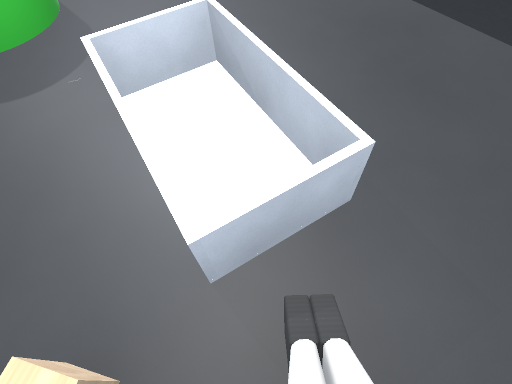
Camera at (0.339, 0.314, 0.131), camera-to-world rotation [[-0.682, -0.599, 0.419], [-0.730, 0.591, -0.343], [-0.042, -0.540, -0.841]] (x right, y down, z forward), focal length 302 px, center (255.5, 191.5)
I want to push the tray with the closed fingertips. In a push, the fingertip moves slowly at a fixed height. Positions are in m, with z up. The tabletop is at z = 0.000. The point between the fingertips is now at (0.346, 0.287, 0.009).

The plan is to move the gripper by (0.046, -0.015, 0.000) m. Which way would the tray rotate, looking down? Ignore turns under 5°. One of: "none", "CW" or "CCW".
none

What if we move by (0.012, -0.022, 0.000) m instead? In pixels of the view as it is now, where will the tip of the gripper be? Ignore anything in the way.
(322, 253)

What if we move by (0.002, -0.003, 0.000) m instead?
(310, 303)
